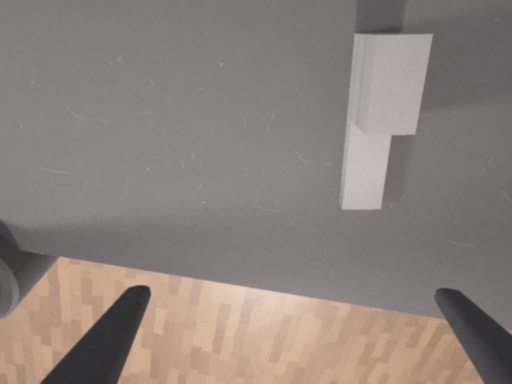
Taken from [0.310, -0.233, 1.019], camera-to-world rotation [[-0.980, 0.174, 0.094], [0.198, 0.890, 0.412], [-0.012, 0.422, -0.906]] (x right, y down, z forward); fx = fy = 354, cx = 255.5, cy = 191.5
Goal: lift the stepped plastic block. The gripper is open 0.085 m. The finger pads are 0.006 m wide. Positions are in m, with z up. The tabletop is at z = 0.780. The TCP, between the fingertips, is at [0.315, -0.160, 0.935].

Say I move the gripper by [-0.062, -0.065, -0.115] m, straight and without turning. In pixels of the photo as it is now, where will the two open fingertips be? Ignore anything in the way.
[292, 17] and [462, 17]

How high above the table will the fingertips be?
0.040 m

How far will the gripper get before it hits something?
All the way

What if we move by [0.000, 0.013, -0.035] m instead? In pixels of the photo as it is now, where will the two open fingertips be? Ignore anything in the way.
[185, 257] and [395, 259]

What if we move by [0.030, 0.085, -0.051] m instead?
[175, 357] and [333, 359]

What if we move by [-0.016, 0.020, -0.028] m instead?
[226, 277] and [443, 279]
